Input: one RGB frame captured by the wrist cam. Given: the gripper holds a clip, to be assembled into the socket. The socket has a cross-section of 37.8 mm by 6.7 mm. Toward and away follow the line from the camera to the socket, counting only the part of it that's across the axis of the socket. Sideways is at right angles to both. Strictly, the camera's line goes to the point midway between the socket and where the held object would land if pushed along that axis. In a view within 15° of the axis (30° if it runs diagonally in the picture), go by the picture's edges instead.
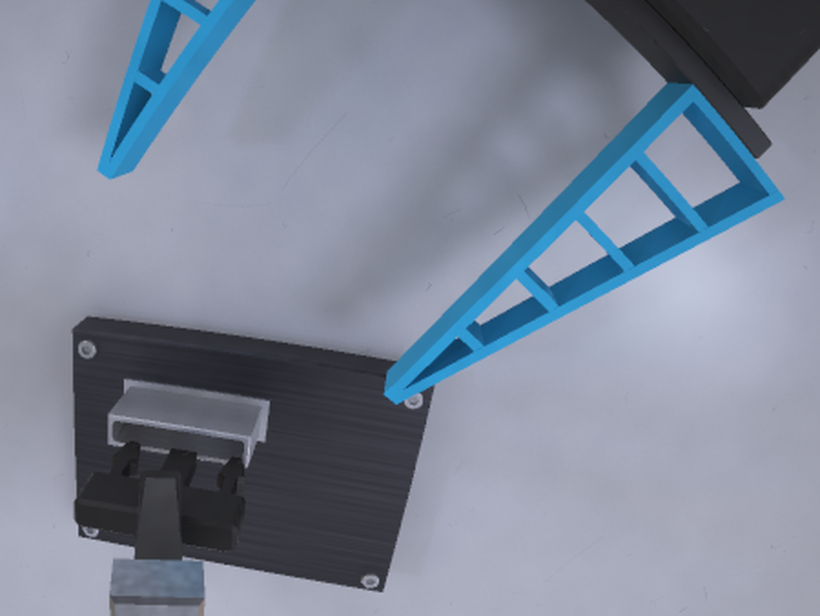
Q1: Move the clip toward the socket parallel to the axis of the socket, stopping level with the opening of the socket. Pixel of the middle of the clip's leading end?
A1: (185, 454)

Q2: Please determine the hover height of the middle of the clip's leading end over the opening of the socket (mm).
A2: 1.8

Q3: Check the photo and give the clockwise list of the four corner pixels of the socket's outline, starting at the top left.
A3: (112, 420), (244, 441), (242, 462), (112, 441)

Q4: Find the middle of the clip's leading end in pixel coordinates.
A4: (184, 457)

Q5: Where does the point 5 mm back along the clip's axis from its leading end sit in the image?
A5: (180, 466)

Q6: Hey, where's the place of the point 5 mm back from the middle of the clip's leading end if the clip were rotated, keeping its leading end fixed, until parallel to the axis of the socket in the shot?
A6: (179, 466)

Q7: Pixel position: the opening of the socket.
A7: (176, 441)

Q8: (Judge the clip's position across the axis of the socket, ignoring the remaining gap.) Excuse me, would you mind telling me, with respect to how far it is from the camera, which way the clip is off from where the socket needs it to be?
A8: Too far from the camera

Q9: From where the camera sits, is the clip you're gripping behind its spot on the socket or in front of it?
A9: Behind

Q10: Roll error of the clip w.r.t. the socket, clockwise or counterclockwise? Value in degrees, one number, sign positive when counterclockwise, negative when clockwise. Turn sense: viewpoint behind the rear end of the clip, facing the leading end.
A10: 0.0

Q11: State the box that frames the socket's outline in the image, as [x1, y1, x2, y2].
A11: [112, 420, 244, 462]

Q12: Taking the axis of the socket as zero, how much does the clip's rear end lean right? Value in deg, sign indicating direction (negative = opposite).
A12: 1.3

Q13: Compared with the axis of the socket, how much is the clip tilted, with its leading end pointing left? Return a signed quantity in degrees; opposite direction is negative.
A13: 1.3
